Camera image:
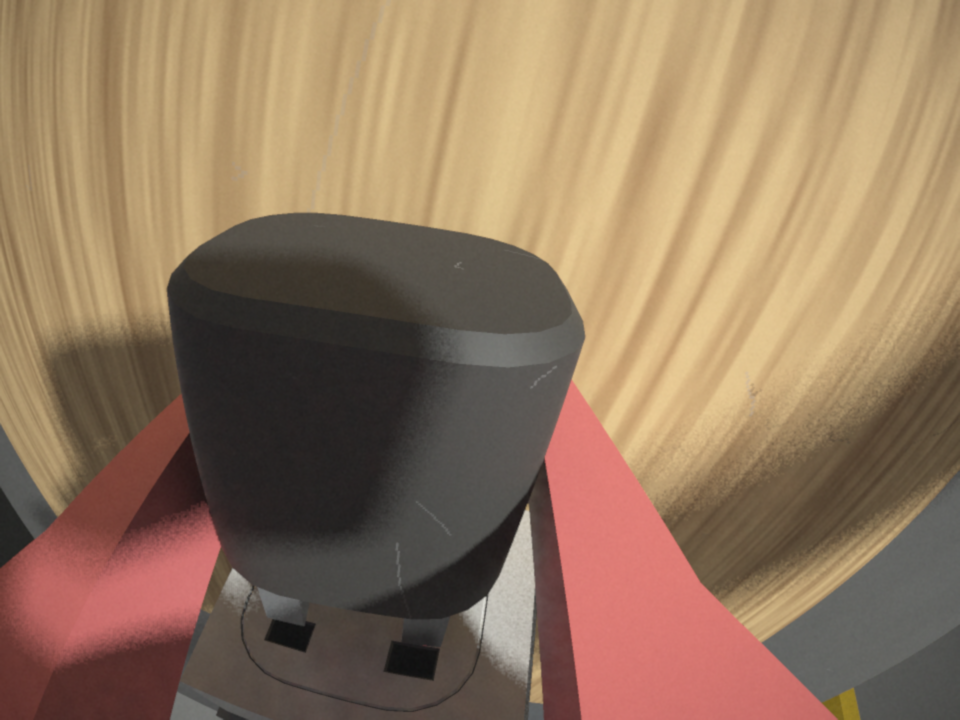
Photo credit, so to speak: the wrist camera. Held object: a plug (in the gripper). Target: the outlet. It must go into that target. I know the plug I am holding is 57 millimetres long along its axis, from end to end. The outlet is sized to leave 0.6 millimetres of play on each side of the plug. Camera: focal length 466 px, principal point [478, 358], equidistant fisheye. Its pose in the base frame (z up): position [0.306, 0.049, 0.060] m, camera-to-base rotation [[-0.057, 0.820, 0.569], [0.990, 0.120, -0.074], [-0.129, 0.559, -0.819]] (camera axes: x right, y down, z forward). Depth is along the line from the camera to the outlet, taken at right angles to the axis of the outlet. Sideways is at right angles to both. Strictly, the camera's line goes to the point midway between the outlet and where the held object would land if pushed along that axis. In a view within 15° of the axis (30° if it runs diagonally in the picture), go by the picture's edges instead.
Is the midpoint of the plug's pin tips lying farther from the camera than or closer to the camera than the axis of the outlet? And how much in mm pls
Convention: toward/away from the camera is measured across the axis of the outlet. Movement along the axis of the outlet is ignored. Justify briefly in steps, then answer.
Leading end at [362, 579], outlet at [362, 600]
Gap along the axis ≈ 3.6 mm
Pushed straight in, it lands at [366, 589]
Its miss has a component of 9.4 px farther from the camera
Scale that way ≈ 4.79 px/mm
Offset = 9.4 / 4.79 = 2.0 mm
So: Farther, 2.0 mm
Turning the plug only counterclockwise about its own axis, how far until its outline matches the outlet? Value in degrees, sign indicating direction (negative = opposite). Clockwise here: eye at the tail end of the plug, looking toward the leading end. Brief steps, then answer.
Across its leading end, its midline runs from [285, 564] to [443, 591]
Matched to the outlet, that would run from [288, 556] to [442, 599]
So it's rolled about 7° counterclockwise
So: -7
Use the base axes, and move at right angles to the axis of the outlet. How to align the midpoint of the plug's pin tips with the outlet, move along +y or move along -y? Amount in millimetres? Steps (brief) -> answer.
Move right ≈ -1.5 mm, along [-0.05, 0.81, -0.59]
Move farther from the camera ≈ -2.0 mm, along [0.03, -0.58, -0.81]
y: -1.5 × 0.81 + -2.0 × -0.58 = -0.1 mm
So: -y, 0.1 mm
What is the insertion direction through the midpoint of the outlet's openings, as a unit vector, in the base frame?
[1.00, 0.06, 0.00]
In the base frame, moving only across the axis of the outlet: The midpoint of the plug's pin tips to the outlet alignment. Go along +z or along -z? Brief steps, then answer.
Move right ≈ -1.5 mm, along [-0.05, 0.81, -0.59]
Move farther from the camera ≈ -2.0 mm, along [0.03, -0.58, -0.81]
z: -1.5 × -0.59 + -2.0 × -0.81 = 2.5 mm
So: +z
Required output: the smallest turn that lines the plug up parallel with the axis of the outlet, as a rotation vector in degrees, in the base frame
[0, 6, 10]
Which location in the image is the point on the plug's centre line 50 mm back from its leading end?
[376, 317]
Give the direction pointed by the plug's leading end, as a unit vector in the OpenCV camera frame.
[-0.18, 0.86, 0.48]
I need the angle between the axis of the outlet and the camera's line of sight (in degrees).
28 degrees
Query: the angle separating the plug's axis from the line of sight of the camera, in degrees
32 degrees
